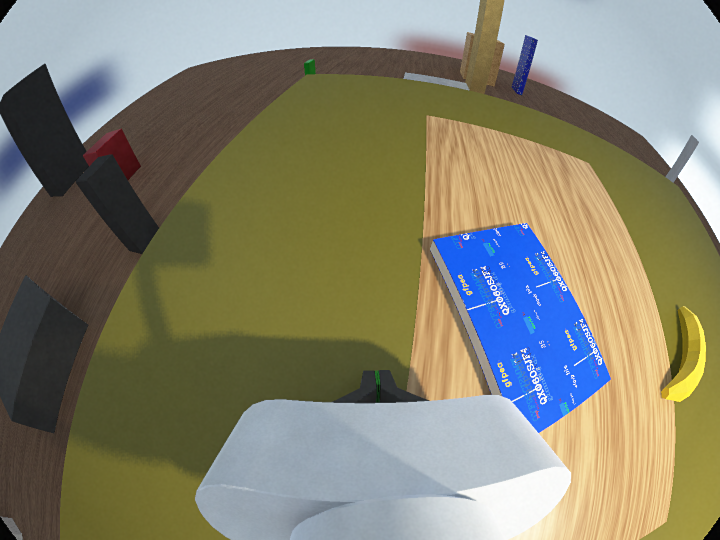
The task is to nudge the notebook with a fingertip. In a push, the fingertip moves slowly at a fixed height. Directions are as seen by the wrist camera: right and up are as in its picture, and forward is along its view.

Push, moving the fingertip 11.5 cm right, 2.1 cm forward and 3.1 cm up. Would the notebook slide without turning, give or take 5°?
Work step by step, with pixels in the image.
The push goes from [376, 379] to [533, 312].
In the image, it goes mostly right.
The center of mass is at [527, 315].
The push's line passes through the center of mass.
Pushing right, through the center of mass, slides it with almost no turn.
Answer: Yes
